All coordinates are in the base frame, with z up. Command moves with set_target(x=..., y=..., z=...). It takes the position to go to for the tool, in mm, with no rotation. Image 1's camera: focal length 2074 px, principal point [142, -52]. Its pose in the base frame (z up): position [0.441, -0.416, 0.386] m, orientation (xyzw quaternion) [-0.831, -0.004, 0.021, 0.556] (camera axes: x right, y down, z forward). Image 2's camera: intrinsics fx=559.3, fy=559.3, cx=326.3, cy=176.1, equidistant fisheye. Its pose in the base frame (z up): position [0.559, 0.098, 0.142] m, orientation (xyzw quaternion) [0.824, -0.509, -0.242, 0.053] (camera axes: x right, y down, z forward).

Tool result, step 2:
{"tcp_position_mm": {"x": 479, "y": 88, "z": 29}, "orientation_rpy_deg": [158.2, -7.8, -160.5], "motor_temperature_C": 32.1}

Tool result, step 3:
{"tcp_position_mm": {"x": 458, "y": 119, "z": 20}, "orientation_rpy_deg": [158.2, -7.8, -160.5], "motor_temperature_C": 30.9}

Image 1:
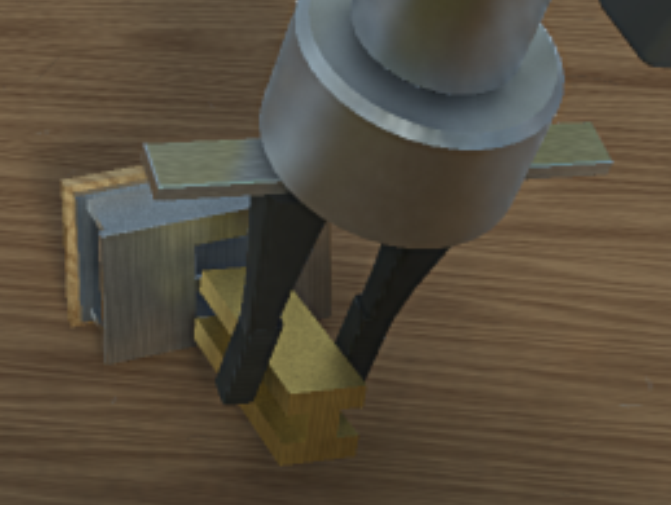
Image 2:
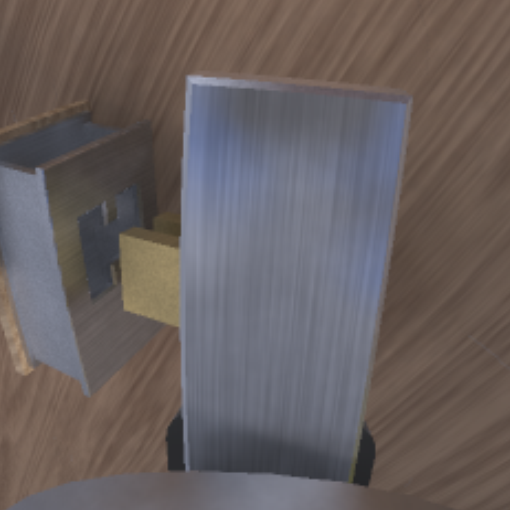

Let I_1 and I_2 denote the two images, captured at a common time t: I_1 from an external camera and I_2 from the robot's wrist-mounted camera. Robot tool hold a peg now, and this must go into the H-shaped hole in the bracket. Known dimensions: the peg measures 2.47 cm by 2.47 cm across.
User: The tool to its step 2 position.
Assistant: set_target(x=479, y=88, z=29)
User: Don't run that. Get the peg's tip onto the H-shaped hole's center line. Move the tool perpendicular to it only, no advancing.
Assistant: set_target(x=463, y=121, z=23)
